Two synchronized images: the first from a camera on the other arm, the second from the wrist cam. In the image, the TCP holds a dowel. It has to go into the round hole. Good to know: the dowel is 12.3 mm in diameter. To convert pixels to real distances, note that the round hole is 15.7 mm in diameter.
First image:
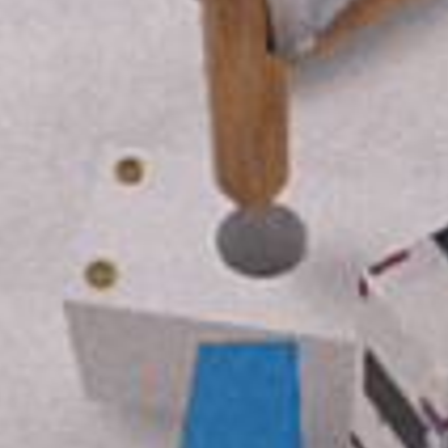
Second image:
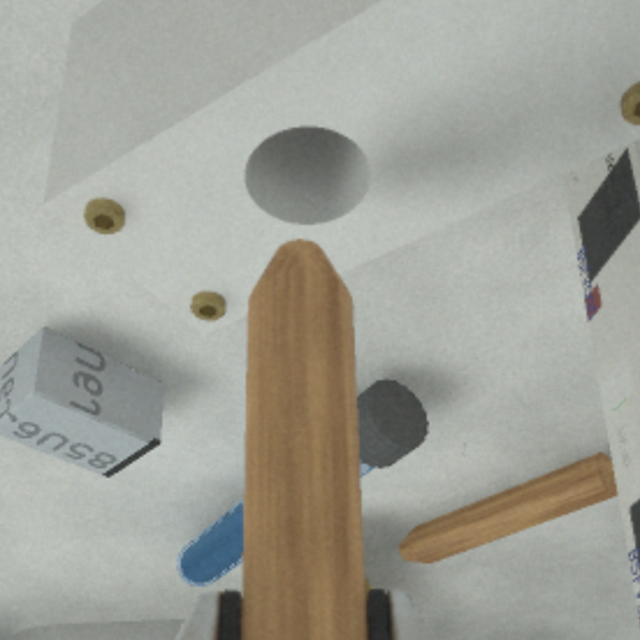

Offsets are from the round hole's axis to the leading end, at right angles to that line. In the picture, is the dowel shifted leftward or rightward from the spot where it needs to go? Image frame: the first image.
It's shifted leftward.
